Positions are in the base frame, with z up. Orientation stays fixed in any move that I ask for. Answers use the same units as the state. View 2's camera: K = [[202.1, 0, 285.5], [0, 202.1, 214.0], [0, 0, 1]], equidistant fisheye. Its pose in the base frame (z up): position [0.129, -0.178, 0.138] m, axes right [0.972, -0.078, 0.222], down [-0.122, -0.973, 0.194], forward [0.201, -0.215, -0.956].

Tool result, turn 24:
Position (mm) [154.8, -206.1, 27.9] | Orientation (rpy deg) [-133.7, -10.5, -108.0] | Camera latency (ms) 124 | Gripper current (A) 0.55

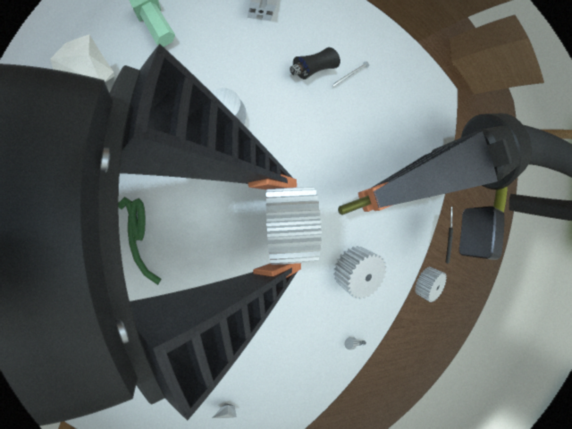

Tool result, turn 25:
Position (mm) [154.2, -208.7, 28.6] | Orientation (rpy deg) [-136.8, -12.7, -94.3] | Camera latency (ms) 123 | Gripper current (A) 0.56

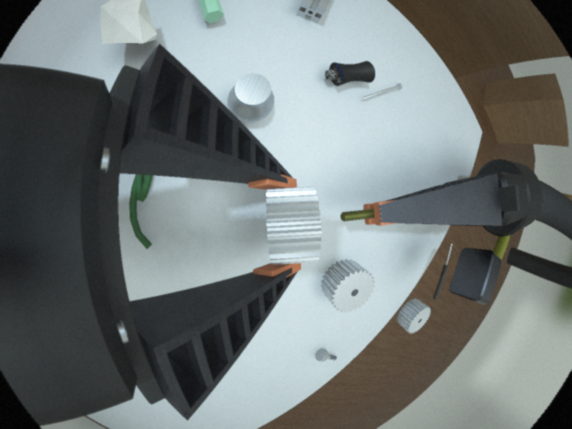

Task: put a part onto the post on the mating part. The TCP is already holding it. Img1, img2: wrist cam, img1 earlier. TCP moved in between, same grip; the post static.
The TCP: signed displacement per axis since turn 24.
[-0.6, -2.6, 0.7]
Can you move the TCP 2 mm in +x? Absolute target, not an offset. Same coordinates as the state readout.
[156.2, -208.7, 28.6]
